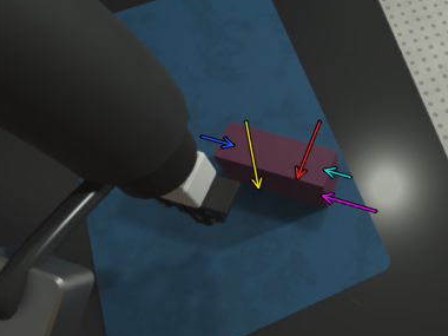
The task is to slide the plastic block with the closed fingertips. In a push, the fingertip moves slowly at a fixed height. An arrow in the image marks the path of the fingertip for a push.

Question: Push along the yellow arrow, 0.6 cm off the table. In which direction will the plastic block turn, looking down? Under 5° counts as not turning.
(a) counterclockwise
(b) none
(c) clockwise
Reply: a
